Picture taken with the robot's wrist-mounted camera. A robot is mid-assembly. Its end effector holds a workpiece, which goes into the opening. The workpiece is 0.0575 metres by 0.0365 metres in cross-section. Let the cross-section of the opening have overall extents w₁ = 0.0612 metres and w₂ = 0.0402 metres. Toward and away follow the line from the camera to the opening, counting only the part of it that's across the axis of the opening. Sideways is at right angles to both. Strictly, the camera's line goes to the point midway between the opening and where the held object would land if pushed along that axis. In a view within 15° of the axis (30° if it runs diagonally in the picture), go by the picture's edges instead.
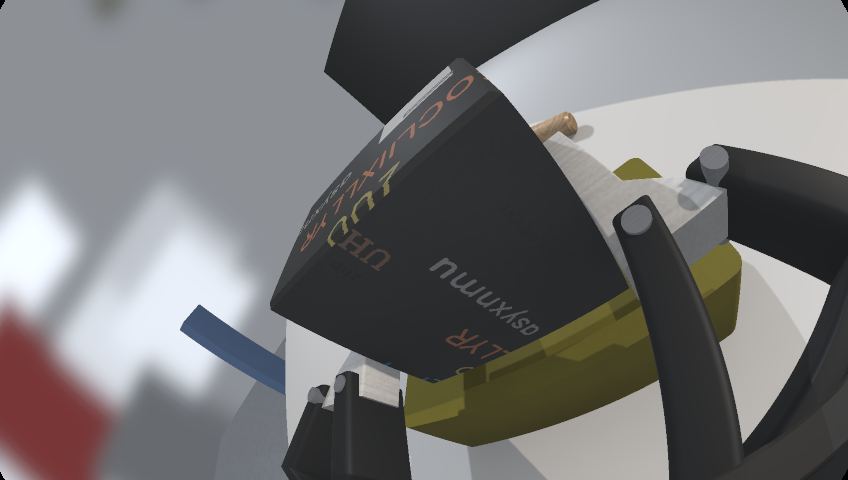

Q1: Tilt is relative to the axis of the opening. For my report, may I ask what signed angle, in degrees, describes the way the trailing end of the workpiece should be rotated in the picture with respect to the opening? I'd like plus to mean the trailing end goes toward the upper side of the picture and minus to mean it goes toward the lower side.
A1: +2°
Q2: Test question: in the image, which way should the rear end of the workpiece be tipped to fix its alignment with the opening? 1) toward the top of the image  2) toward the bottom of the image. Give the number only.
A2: 1
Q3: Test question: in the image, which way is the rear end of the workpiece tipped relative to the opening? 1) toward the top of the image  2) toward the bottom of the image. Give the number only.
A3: 2
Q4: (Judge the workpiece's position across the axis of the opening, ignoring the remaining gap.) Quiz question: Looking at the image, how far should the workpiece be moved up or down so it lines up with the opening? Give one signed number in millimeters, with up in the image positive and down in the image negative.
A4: +5 mm
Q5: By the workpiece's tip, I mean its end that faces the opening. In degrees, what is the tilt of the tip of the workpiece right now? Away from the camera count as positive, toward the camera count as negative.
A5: +5°
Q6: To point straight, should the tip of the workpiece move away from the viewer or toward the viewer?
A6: toward
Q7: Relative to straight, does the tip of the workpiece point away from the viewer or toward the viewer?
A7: away
